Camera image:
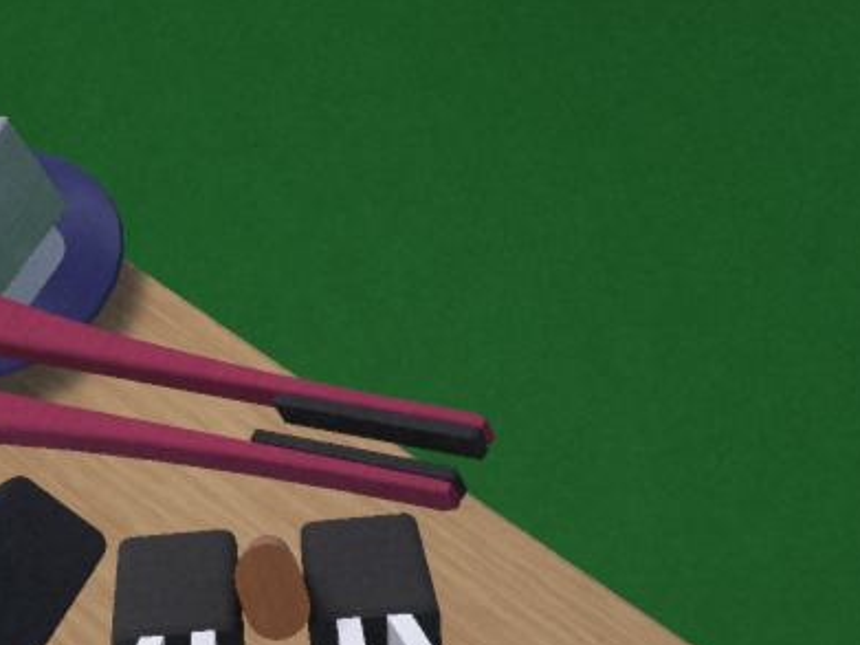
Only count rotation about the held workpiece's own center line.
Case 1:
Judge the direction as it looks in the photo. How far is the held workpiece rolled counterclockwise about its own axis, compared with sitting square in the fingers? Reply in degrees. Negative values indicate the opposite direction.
+12
